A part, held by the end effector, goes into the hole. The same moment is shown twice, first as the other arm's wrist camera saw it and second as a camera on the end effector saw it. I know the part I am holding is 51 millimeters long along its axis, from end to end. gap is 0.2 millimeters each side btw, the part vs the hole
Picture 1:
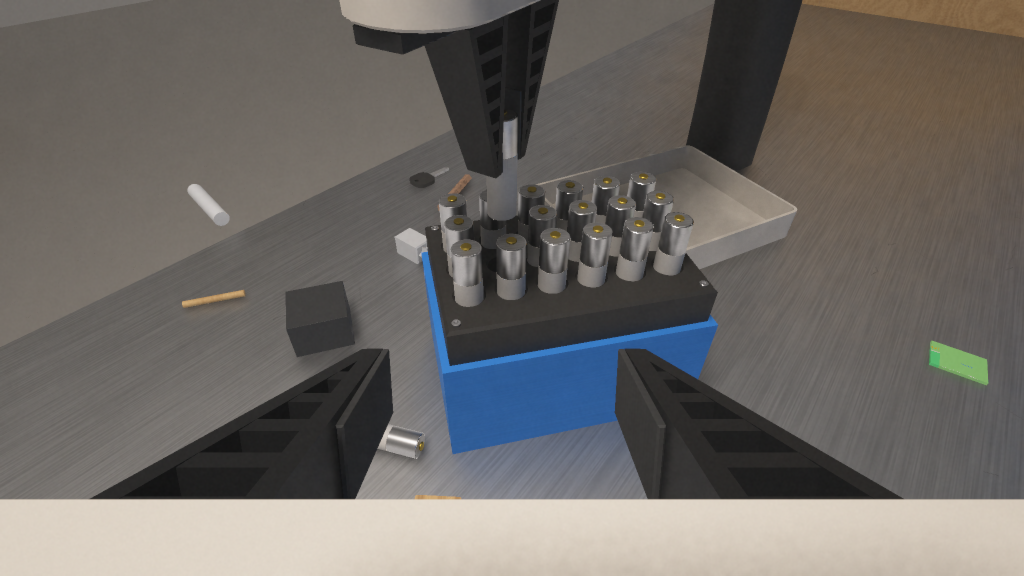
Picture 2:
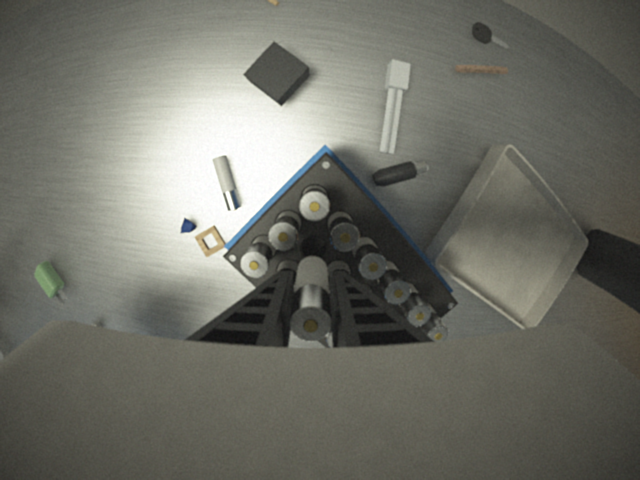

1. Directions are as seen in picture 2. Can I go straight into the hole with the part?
No. Shift the part 0.001 m right and 0.001 m towards the camera. Then guide it straight in.
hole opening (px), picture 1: (501, 263)
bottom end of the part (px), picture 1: (502, 213)
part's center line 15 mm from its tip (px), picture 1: (501, 186)
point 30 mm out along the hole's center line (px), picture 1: (501, 215)
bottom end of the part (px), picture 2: (312, 269)
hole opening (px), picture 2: (314, 248)
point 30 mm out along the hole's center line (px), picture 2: (313, 267)
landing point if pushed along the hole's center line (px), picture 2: (313, 249)
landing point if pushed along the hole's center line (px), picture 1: (502, 264)
